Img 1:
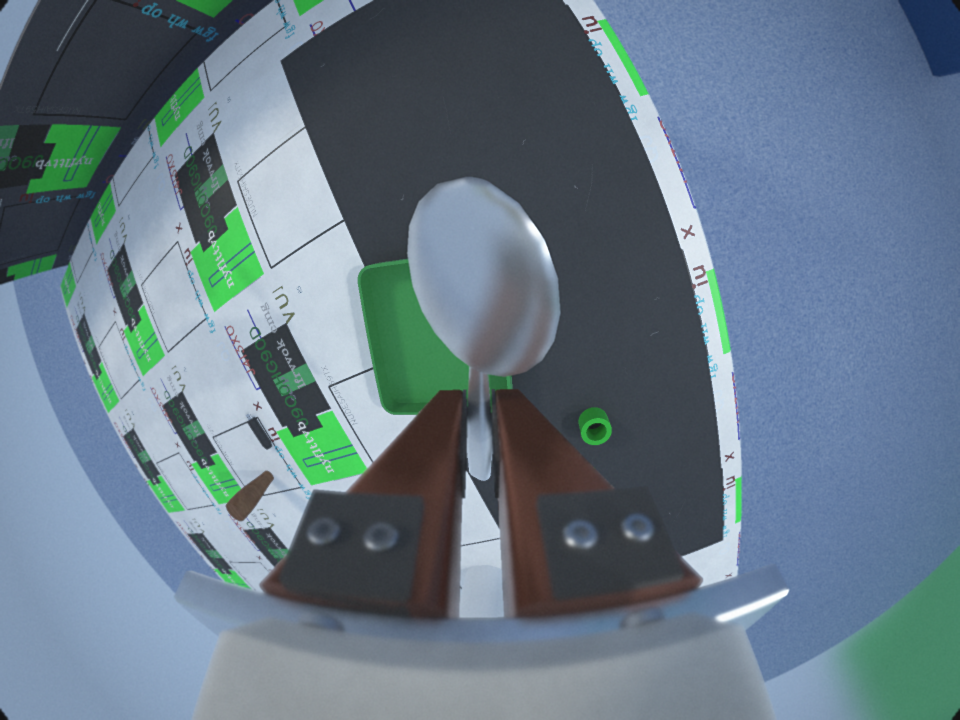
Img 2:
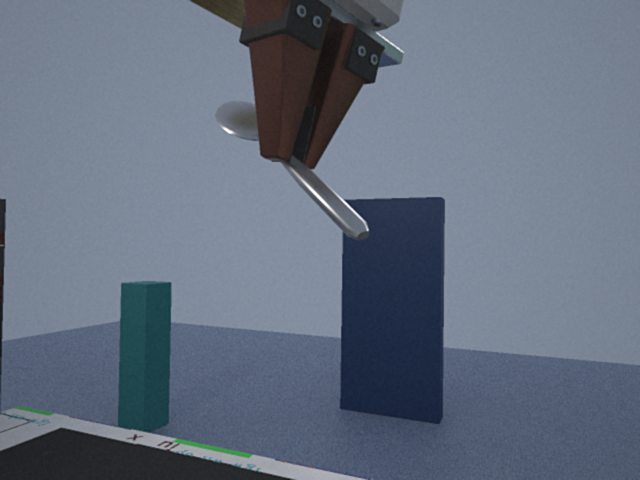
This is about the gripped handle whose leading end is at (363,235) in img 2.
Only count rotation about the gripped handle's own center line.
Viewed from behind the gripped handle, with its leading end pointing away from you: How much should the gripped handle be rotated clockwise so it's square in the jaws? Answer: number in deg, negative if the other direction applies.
-30.9
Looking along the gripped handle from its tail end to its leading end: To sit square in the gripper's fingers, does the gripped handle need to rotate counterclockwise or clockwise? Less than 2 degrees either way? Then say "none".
counterclockwise
